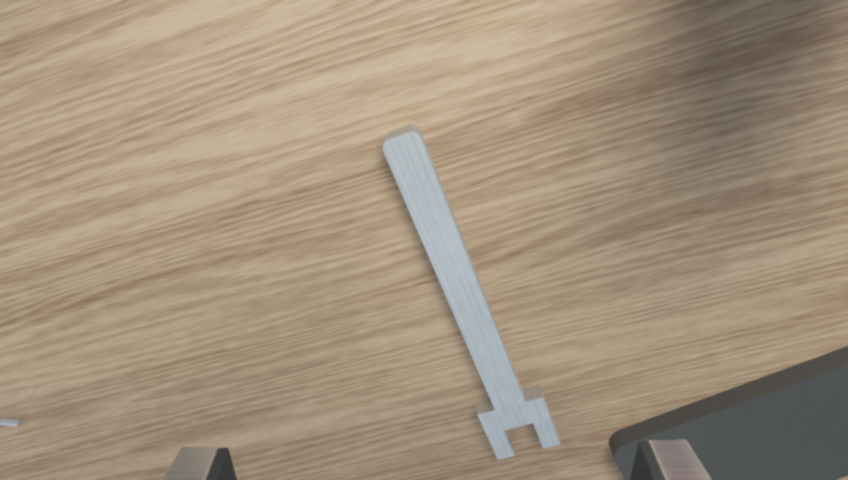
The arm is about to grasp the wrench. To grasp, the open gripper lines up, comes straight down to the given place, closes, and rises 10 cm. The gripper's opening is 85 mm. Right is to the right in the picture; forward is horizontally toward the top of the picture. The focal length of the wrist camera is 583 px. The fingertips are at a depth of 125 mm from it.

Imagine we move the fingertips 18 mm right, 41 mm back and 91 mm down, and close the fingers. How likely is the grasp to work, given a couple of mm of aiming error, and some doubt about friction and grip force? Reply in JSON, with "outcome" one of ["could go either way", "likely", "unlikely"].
{"outcome": "unlikely"}

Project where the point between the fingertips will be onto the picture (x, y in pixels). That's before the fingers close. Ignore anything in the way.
[476, 341]

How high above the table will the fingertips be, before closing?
12 mm

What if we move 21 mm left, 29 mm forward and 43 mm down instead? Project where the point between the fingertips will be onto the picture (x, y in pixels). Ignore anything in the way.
[348, 247]

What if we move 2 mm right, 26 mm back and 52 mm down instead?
[436, 382]

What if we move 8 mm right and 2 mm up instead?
[471, 471]

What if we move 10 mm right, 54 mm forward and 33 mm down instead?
[480, 171]

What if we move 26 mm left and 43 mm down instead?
[338, 337]

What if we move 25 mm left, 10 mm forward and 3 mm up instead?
[307, 445]

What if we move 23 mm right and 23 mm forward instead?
[551, 383]
